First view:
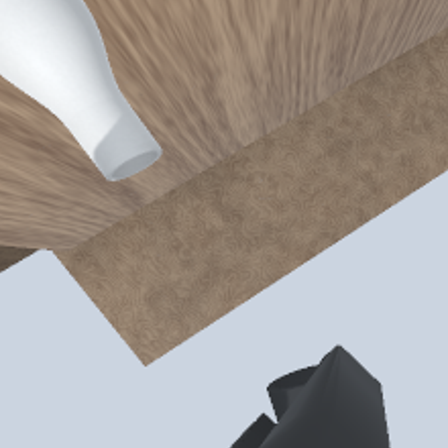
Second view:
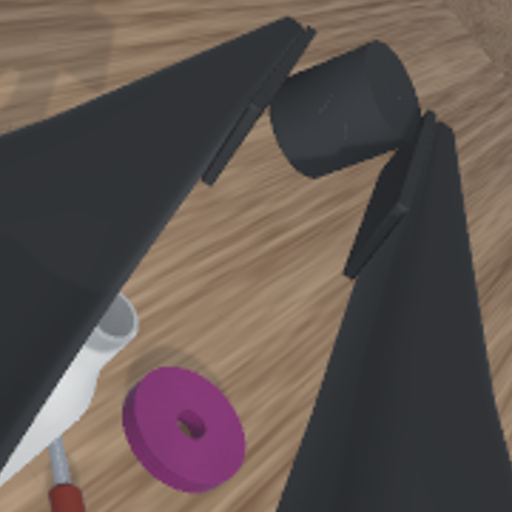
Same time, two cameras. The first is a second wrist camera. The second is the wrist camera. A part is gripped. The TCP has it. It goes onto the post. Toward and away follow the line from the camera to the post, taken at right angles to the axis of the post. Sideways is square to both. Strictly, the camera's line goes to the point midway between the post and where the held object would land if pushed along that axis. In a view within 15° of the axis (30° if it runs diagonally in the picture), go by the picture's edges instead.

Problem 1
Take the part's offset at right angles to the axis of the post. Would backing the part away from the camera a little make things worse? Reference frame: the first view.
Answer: Yes
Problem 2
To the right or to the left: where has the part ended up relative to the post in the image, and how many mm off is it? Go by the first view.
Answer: To the right, 1.8 mm
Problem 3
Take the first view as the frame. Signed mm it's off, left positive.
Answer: -1.8 mm
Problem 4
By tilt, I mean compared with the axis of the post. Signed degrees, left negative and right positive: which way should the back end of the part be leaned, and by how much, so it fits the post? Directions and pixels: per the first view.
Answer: +18°
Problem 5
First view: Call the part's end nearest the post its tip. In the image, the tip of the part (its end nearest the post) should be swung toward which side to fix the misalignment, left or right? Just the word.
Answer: left
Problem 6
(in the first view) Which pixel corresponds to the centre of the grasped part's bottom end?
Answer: [302, 376]
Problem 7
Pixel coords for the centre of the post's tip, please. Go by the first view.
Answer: [135, 165]
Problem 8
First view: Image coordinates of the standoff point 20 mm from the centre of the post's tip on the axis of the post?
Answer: [190, 238]
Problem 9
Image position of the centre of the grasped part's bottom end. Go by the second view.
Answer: [298, 129]
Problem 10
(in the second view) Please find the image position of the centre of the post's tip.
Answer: [111, 312]
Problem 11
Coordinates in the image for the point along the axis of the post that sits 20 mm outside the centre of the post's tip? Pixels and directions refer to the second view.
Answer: [160, 265]
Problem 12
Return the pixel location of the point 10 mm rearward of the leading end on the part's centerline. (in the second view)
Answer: [346, 110]
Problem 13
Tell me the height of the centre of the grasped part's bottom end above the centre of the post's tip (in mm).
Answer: 62.5
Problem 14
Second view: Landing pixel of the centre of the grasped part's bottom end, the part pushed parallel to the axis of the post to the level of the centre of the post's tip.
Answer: [117, 301]
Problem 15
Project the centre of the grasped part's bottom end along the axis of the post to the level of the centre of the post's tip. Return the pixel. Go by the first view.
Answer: [145, 164]
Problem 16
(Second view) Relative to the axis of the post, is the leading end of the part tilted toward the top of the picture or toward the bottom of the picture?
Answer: up
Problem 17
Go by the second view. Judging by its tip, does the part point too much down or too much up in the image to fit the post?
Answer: up
